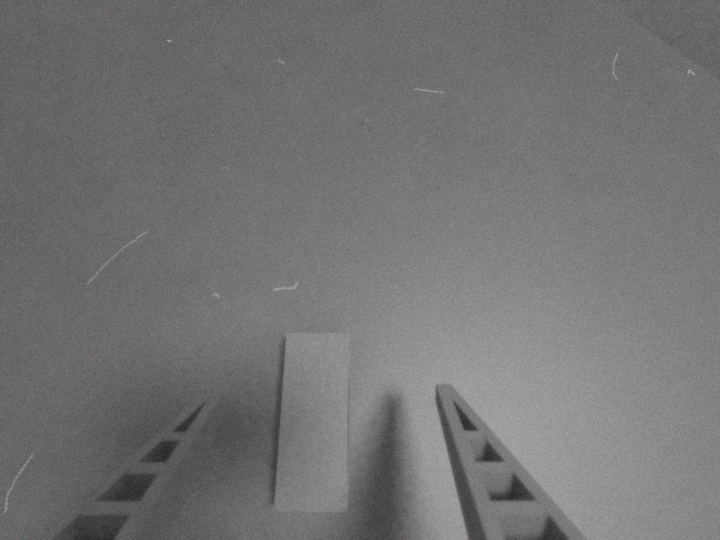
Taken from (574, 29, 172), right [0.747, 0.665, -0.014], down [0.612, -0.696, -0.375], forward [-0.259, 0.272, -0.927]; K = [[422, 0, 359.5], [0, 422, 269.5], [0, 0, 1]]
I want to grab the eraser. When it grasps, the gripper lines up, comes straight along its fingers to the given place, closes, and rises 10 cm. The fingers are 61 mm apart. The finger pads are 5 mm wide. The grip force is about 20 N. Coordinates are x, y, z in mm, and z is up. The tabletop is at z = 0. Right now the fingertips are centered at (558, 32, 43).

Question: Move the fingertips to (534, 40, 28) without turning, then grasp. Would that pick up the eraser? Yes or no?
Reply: No

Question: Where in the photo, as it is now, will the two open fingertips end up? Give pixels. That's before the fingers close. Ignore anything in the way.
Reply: (214, 333) and (389, 332)
